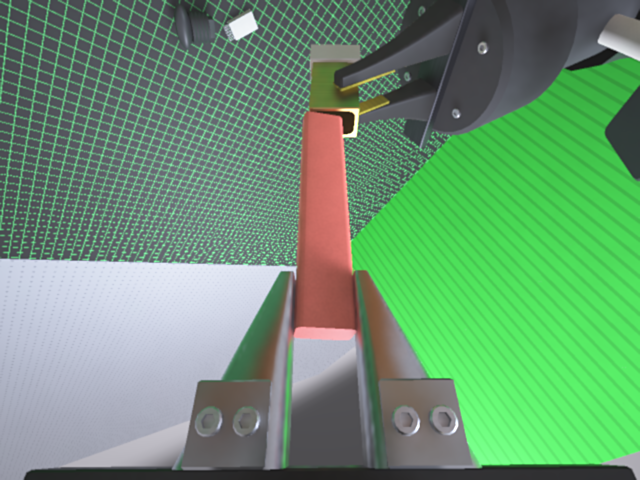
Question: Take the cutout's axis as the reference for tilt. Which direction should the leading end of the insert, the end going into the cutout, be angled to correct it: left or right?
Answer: right
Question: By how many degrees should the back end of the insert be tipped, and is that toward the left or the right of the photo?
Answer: 2.3°, toward the left.
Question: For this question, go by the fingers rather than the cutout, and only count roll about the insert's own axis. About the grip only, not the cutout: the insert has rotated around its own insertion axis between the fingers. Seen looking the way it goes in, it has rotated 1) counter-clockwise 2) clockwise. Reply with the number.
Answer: 2
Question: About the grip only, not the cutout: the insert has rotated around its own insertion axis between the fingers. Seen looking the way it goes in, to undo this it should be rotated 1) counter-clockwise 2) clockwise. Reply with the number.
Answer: 1
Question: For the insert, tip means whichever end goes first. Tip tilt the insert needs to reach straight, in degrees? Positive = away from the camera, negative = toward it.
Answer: -1.7°
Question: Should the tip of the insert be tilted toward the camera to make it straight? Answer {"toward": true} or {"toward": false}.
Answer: {"toward": true}
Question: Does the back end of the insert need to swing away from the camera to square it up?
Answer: Yes
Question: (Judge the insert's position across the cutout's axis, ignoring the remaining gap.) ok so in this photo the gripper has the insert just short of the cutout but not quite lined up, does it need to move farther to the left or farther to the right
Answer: farther to the right
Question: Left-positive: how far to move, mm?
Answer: -5.5 mm
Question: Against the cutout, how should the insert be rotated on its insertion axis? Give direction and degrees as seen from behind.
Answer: Anticlockwise 11.0°
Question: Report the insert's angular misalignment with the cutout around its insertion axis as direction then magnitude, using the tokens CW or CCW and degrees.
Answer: CW 11.0
